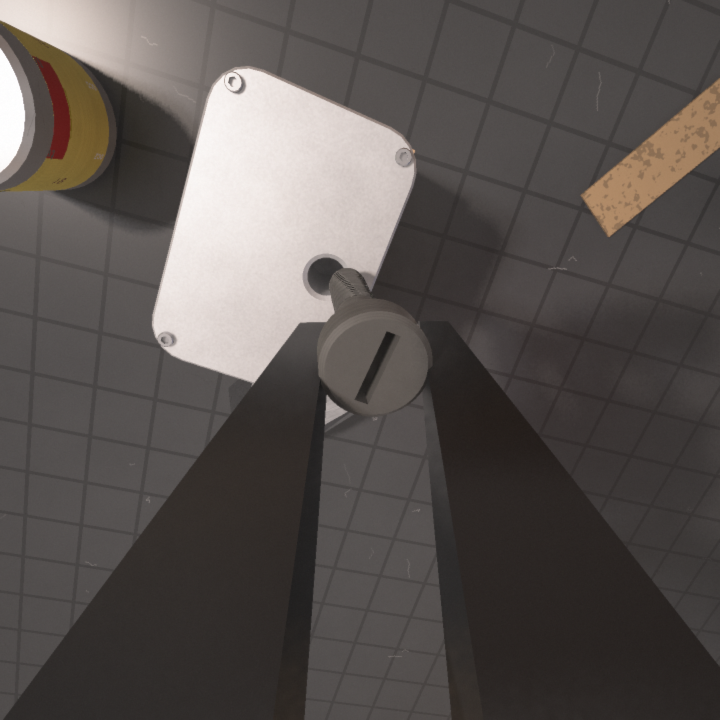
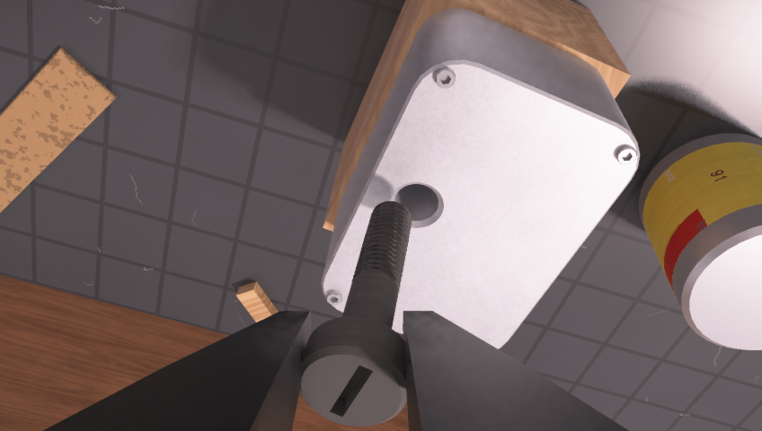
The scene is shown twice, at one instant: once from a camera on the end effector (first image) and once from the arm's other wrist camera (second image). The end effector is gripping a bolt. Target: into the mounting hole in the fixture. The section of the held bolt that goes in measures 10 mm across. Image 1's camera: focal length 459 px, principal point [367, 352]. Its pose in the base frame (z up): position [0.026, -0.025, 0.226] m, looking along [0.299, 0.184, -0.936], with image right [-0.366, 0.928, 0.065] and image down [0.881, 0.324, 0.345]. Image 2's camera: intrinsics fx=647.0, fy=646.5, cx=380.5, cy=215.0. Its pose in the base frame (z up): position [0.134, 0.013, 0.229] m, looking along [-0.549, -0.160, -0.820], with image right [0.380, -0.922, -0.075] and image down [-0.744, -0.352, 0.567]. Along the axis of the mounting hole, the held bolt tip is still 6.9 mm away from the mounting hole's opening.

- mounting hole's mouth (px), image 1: [326, 277]
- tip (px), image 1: [347, 285]
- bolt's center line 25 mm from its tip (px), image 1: [357, 313]
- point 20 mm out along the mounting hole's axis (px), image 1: [325, 293]
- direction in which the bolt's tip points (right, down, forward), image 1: [-0.13, -0.38, 0.91]
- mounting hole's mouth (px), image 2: [416, 205]
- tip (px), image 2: [391, 217]
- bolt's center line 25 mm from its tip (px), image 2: [376, 282]
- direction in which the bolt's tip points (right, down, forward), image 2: [0.14, -0.53, 0.84]
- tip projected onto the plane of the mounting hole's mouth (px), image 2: [393, 201]
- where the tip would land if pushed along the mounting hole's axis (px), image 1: [346, 280]
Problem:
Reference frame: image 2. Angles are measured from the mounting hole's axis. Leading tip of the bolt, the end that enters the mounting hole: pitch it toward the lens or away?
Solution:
Toward the lens
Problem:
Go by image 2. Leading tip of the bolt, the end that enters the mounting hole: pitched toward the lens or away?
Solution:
Away
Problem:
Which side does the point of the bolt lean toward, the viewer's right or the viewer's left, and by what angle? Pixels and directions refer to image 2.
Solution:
The viewer's right, 4°
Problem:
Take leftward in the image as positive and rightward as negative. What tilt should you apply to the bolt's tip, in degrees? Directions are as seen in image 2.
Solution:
4°
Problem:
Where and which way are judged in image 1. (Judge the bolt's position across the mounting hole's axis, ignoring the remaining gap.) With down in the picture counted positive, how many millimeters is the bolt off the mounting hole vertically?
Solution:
0.8 mm
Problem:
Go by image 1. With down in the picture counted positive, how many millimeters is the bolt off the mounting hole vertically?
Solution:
0.8 mm
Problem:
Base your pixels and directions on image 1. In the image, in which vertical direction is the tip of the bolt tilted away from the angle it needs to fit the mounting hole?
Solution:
Up
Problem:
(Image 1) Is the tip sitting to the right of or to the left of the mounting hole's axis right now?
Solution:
right
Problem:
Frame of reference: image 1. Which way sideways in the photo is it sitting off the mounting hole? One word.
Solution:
right
